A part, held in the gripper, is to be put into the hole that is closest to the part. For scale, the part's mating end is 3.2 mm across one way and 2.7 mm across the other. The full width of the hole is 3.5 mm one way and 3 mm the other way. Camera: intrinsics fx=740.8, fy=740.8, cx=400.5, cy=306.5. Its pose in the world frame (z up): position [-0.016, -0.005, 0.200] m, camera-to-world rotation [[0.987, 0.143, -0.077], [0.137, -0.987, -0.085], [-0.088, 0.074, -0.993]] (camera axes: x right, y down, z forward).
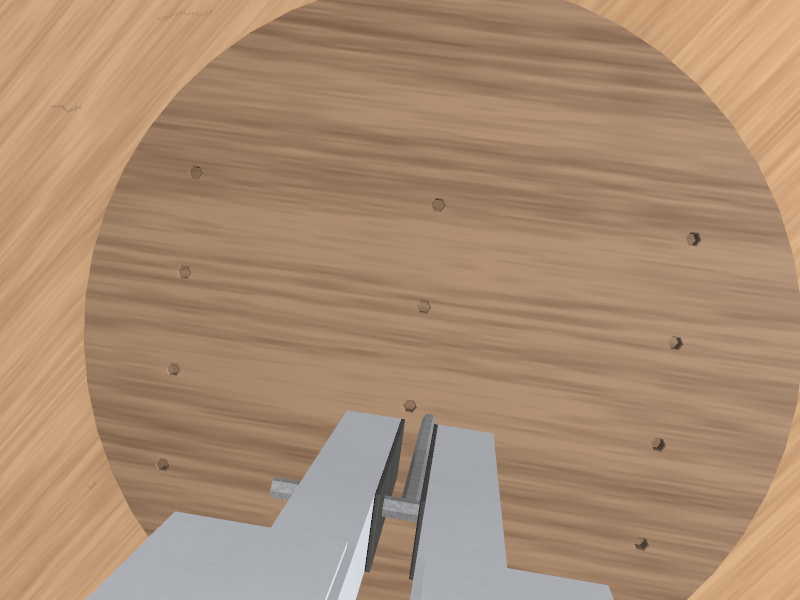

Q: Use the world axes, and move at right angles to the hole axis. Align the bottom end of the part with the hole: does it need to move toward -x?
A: yes
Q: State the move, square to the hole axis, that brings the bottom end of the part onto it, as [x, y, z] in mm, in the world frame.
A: [-6.2, -3.2, 0.0]
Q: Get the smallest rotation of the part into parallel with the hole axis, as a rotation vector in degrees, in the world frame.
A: [0, 0, 0]
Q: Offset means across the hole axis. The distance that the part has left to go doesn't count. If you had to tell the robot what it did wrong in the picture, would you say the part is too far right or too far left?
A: I'd say it's too far right.
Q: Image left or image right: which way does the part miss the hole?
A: Image right
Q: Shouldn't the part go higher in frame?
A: No
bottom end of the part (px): (429, 420)
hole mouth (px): (409, 406)
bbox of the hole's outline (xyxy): [403, 400, 415, 412]
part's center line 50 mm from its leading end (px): (413, 488)
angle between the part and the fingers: 3°
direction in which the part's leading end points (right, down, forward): [0.09, -0.07, 0.99]
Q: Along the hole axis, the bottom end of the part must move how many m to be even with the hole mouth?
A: Unclear when looking along the axis: roughly 0.0120 to 0.0330 m. A look from the side would help.
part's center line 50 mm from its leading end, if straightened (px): (413, 488)
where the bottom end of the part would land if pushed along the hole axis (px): (434, 398)
